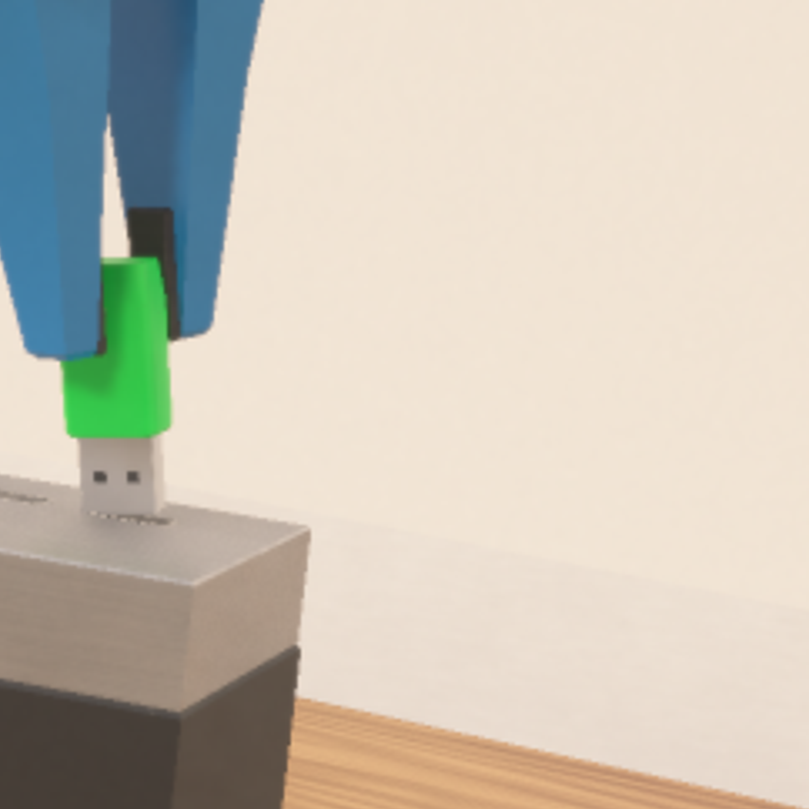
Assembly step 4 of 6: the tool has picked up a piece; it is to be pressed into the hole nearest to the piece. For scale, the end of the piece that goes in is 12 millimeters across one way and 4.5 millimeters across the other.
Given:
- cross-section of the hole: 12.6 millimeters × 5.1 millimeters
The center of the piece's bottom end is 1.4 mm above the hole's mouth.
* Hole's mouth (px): (131, 516)
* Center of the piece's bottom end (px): (124, 511)
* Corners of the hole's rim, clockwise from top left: (86, 512), (97, 507), (175, 521), (164, 525)
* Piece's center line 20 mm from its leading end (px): (116, 379)
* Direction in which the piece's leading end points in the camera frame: [0.05, 0.98, 0.21]
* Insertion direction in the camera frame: [-0.11, 0.97, 0.20]
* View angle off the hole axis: 80 degrees
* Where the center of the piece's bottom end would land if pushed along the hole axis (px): (123, 520)
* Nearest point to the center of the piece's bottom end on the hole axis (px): (131, 507)
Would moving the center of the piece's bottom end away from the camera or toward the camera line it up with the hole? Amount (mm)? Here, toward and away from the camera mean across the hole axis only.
Can't tell exactly from this view: probably between 1.0 mm toward and 11.0 mm away. I'd look again from closer, or from another side.
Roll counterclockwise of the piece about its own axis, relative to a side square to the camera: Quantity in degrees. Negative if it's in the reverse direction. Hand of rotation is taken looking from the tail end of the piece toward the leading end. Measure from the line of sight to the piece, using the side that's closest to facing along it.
-21
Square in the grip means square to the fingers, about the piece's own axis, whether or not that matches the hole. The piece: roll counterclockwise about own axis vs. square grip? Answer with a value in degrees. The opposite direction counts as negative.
26
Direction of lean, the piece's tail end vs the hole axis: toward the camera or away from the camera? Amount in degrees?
0 degrees
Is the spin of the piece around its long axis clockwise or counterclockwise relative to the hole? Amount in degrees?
Clockwise, 1 degree
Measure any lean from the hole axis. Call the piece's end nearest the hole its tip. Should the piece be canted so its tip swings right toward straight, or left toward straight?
Left
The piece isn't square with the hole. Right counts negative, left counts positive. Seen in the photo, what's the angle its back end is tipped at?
10°
